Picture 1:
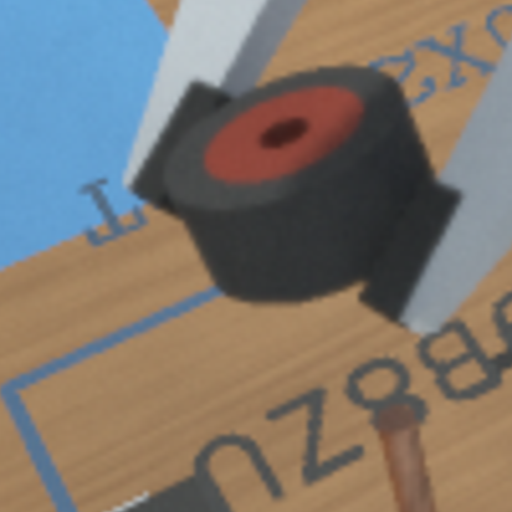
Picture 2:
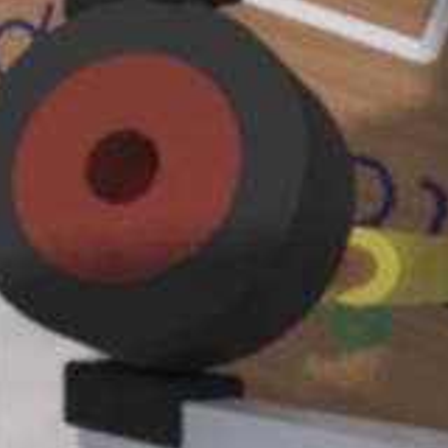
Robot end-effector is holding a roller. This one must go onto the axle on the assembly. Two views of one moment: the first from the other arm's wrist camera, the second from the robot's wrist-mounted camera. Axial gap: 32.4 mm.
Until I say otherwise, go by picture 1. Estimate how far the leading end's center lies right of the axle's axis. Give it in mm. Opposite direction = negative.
-3.1
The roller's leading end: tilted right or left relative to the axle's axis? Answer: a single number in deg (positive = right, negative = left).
+9
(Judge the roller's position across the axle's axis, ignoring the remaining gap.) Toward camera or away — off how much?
3.7 mm away from the camera.
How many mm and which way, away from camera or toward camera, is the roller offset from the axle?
3.7 mm away from the camera.
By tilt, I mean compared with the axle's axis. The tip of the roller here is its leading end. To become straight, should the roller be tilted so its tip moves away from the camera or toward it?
It should be tilted so its tip moves away from the camera.
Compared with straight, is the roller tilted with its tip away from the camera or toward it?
It's tilted with its tip toward the camera.
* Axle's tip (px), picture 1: (395, 419)
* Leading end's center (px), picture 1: (326, 231)
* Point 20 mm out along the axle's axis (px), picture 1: (371, 314)
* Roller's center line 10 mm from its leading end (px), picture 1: (299, 169)
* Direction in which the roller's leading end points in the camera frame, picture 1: [0.26, 0.81, 0.52]
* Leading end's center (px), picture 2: (185, 209)
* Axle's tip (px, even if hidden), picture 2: (285, 264)
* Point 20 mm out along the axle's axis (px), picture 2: (227, 261)
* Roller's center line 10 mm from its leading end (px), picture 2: (145, 182)
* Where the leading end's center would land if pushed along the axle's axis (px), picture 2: (286, 221)
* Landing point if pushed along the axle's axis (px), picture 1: (369, 406)
